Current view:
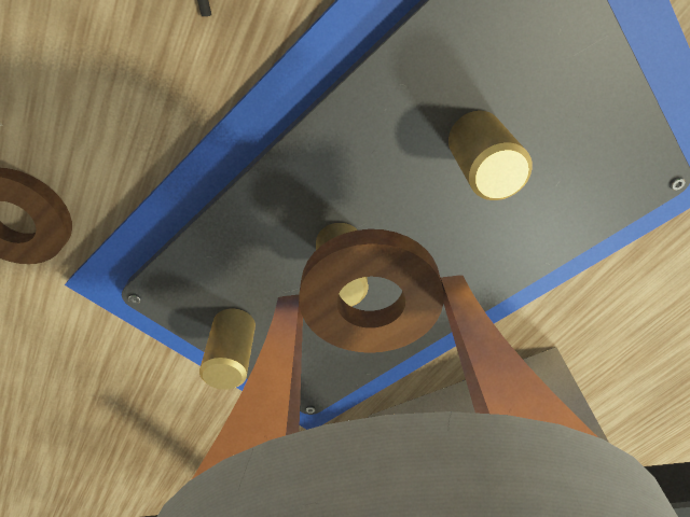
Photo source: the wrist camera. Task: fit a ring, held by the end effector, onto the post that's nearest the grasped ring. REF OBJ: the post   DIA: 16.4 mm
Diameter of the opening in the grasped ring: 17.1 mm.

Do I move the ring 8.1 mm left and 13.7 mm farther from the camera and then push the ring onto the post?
Not yet. Tilt the ring's rear end 3° right, pivoting on its leading end. Then make that move, and slide it straight on.
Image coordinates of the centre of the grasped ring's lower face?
(370, 286)
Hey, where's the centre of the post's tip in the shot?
(341, 290)
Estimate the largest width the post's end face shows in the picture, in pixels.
45 px
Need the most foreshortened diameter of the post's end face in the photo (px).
34 px
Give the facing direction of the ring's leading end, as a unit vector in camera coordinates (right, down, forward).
[0.01, -0.59, 0.80]
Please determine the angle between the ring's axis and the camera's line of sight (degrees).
40°
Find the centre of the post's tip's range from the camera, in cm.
14.1 cm
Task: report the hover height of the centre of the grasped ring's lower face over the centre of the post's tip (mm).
15.7 mm
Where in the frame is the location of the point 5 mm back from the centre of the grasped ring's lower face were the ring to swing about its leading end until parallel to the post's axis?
(371, 299)
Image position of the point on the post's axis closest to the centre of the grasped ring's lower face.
(343, 327)
